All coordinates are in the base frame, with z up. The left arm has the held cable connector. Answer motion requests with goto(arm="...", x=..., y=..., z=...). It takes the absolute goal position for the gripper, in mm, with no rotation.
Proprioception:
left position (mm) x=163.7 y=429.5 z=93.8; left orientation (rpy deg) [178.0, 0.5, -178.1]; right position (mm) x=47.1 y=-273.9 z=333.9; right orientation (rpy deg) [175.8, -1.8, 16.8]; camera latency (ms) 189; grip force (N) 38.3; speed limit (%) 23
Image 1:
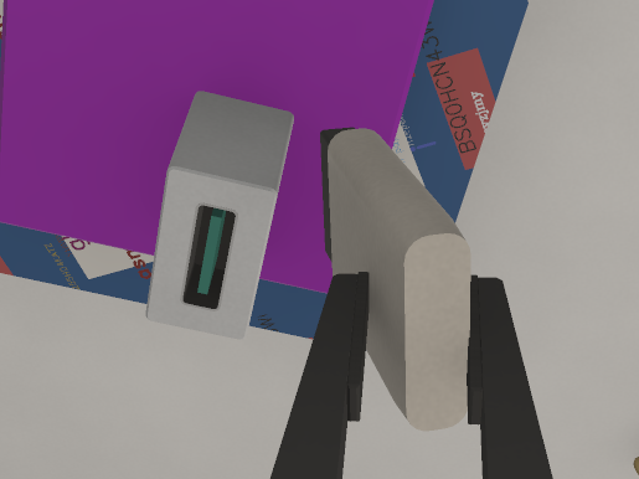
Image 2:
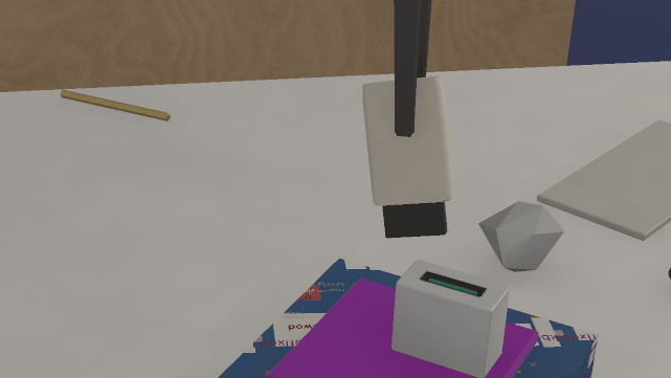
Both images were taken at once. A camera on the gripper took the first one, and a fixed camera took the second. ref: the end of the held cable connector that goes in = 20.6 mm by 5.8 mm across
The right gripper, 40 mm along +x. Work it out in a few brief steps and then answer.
Now at x=47.1 y=-273.9 z=333.9
Move by x=40.0 y=0.0 z=0.0
x: 47.1 + 40.0 = 87.1
y: -273.9 + 0.0 = -273.9
z: 333.9 + 0.0 = 333.9
Answer: goto(arm="right", x=87.1, y=-273.9, z=333.9)
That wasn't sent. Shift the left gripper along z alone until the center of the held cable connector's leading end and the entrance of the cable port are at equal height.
goto(arm="left", x=163.7, y=429.5, z=90.8)
